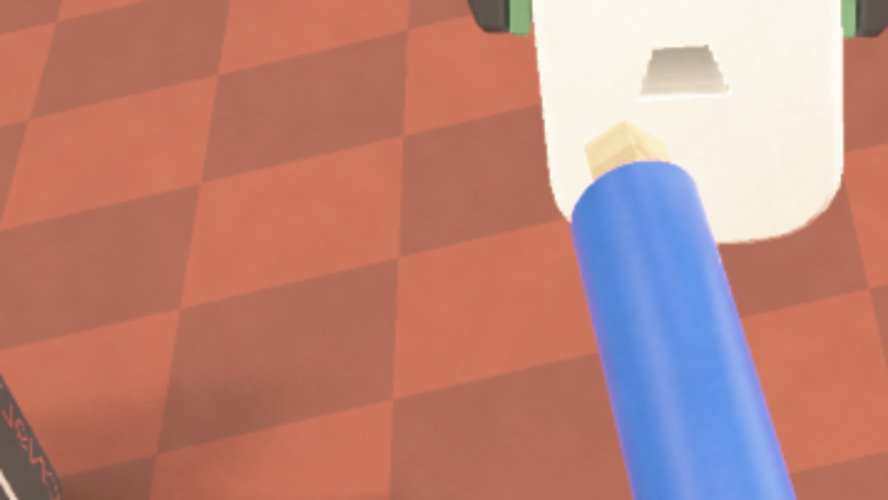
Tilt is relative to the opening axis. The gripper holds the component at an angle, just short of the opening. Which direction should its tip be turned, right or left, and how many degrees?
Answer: Right, 7 degrees
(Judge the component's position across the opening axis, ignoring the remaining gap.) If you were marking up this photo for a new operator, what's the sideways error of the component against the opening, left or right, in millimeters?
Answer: Left, 5.5 mm
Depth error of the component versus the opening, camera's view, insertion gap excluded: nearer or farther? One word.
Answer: farther
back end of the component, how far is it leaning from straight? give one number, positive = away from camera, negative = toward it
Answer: +3°
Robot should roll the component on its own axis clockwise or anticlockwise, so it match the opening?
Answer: clockwise
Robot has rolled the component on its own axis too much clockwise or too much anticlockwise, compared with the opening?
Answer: anticlockwise
